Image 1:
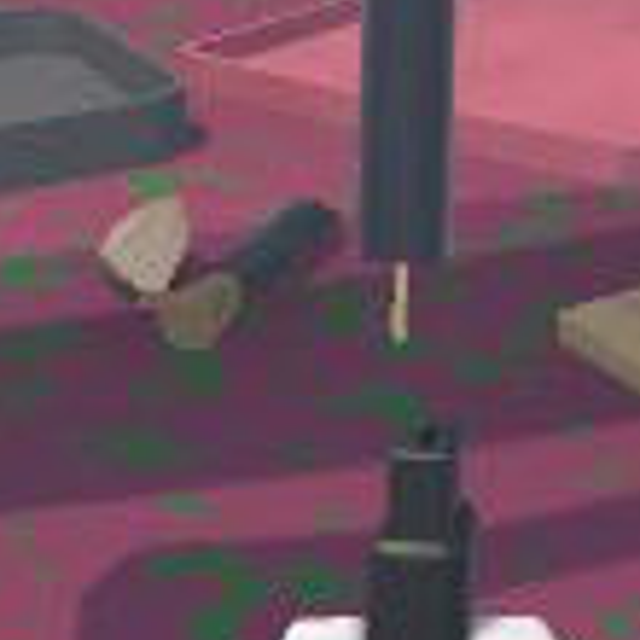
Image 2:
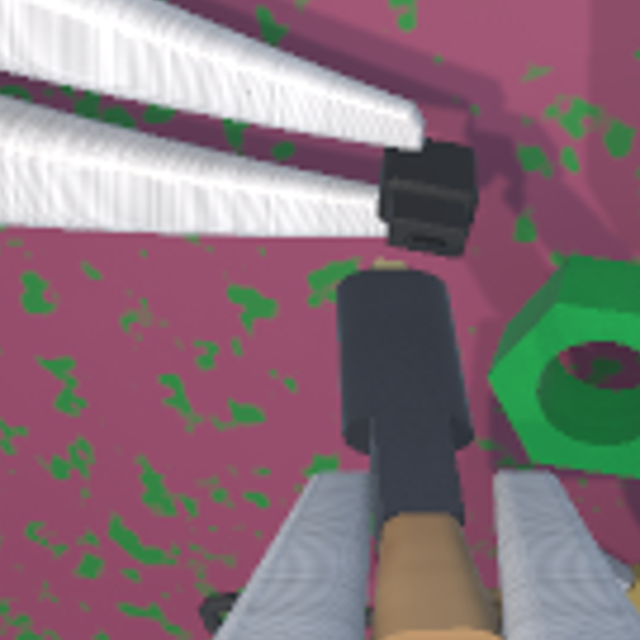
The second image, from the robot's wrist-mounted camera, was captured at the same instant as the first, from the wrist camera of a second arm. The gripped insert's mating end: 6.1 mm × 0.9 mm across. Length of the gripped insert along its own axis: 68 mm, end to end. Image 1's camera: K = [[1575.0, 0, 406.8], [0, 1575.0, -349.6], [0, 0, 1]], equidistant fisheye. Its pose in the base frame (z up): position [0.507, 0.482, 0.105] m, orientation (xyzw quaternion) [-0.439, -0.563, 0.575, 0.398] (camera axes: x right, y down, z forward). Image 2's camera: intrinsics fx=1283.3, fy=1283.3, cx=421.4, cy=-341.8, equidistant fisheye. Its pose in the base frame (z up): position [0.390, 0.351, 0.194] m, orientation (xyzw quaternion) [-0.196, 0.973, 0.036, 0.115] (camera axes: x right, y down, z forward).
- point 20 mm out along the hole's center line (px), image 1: (431, 211)
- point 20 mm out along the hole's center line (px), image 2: (426, 323)
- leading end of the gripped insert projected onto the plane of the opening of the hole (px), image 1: (396, 452)
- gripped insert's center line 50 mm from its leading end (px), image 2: (420, 534)
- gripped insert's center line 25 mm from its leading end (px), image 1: (408, 38)
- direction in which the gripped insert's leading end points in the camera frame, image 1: [-0.03, 0.95, -0.31]
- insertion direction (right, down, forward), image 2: [0.01, -0.12, 0.99]

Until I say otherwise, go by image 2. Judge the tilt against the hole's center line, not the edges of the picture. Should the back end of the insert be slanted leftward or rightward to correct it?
It should be slanted leftward.

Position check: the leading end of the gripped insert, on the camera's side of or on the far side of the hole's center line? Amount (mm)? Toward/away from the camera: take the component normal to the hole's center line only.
camera's side, 2.8 mm

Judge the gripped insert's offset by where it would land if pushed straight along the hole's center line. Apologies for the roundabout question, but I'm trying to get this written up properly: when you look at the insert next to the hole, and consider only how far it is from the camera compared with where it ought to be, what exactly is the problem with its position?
It's too close to the camera
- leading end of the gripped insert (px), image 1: (398, 338)
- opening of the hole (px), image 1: (427, 436)
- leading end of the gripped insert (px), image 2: (388, 261)
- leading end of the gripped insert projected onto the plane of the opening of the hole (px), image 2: (391, 222)

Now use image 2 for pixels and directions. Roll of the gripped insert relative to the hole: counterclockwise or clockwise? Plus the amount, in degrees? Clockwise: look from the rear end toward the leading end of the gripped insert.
counterclockwise, 9°

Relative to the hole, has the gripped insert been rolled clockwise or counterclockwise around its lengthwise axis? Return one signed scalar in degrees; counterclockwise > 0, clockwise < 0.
+9
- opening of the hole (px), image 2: (427, 240)
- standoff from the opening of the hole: 10.0 mm
